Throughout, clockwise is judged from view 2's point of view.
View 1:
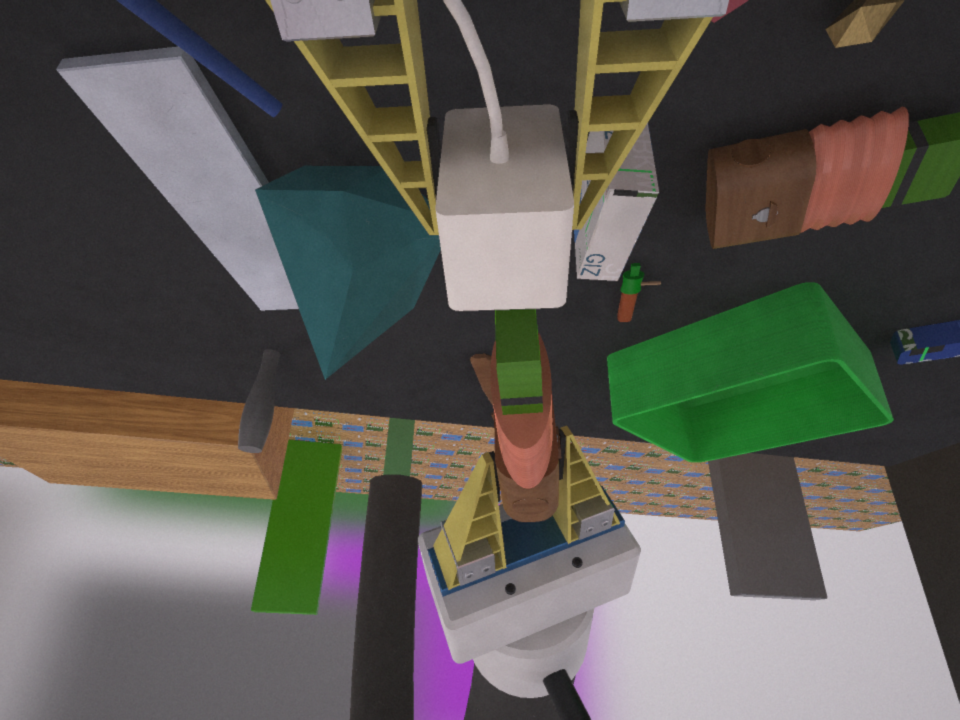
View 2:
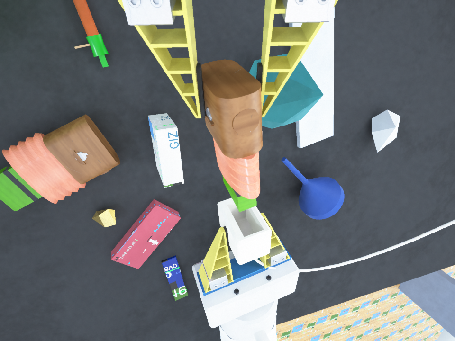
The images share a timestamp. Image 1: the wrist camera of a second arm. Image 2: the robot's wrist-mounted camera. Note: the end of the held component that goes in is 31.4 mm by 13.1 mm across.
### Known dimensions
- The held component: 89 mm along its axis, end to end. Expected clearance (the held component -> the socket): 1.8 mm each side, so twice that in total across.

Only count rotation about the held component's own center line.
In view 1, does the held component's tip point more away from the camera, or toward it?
toward
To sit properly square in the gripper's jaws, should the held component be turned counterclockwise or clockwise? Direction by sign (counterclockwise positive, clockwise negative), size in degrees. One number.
-21
